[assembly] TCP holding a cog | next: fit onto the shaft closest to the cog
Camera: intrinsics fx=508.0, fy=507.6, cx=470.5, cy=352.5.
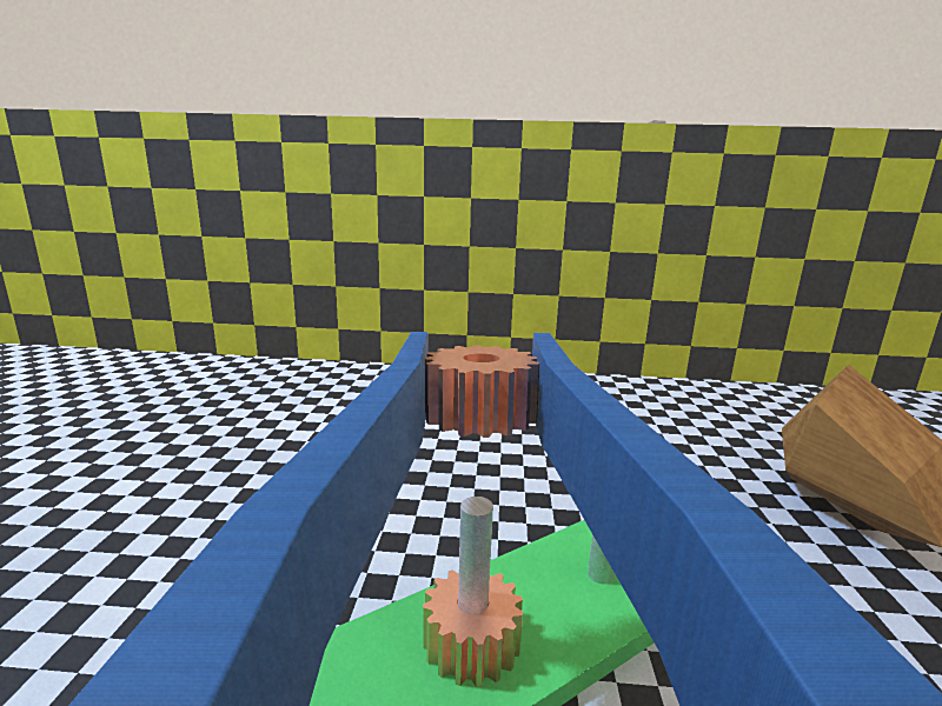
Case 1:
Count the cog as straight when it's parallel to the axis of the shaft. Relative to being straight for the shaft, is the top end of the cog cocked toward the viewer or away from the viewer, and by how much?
Away from the viewer, 5°

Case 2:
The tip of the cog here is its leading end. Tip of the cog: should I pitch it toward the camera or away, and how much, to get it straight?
Away, 5°

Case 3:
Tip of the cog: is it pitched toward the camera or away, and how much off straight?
Toward, 5°
